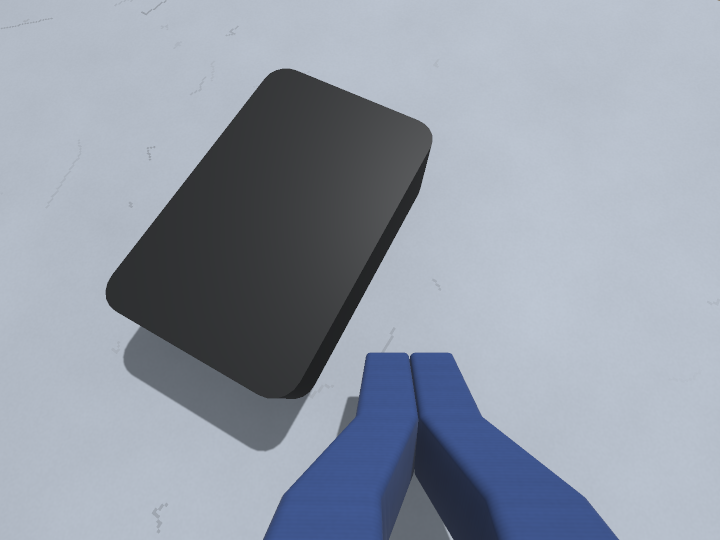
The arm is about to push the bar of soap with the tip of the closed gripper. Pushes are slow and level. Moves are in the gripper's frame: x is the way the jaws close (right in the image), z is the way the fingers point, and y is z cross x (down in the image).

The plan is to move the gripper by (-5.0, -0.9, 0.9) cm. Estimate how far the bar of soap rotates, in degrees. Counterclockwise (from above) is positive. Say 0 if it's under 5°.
-39
